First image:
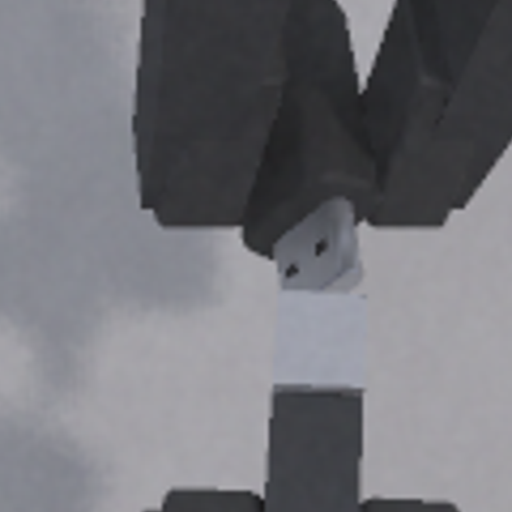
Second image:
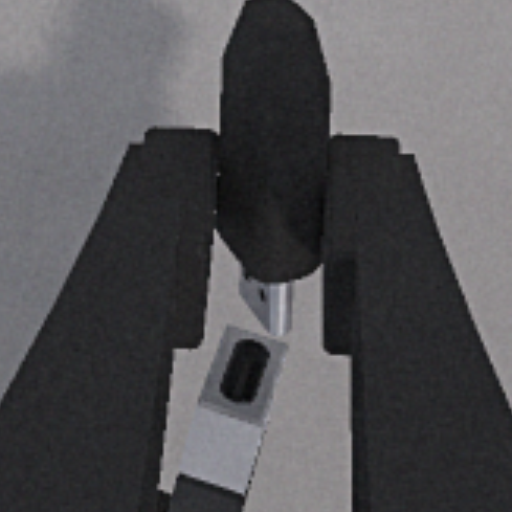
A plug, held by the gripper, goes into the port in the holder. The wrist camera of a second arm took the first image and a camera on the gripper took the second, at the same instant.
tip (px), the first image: (325, 299)
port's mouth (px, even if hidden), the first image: (320, 334)
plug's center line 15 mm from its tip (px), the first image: (298, 141)
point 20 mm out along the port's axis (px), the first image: (331, 120)
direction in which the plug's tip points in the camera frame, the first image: [0.15, 0.71, -0.69]
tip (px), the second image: (264, 311)
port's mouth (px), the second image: (245, 370)
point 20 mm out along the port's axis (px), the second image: (293, 192)
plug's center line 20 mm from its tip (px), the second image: (273, 125)
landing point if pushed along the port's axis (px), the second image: (253, 353)
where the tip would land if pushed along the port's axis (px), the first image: (322, 354)
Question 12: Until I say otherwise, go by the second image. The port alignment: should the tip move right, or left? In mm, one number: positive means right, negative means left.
-0.3
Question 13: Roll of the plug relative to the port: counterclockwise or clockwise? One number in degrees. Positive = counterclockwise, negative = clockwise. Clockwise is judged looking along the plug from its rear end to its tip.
38
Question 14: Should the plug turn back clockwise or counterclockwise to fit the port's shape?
clockwise
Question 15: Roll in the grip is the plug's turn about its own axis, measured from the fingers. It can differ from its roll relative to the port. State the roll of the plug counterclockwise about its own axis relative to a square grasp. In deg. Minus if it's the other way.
28
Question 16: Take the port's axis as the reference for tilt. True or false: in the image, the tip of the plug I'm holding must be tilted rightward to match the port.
False
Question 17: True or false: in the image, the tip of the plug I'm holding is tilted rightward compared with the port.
True
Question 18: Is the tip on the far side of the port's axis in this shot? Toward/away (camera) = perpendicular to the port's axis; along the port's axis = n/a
yes
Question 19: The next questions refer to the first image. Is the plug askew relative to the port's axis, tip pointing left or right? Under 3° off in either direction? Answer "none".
right
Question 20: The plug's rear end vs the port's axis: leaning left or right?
left
